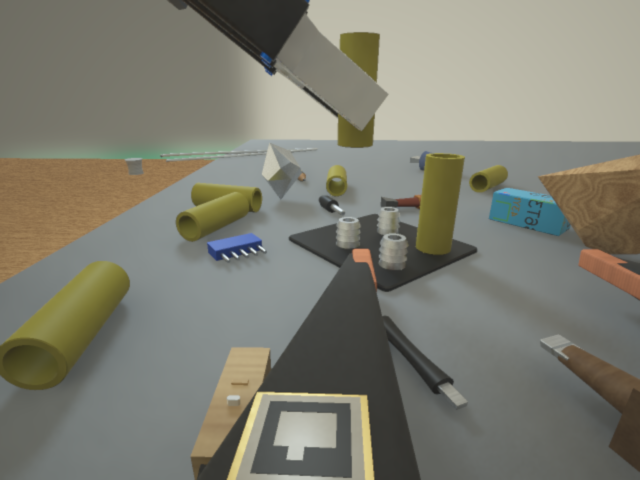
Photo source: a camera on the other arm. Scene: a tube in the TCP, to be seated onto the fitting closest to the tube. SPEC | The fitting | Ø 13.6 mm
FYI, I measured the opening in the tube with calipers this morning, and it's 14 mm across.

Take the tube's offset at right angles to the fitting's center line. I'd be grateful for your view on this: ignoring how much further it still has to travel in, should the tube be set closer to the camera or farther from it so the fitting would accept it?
closer
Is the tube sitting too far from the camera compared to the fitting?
Yes
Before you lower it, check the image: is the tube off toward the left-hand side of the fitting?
No
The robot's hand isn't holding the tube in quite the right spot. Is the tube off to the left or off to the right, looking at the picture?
It's off to the right.
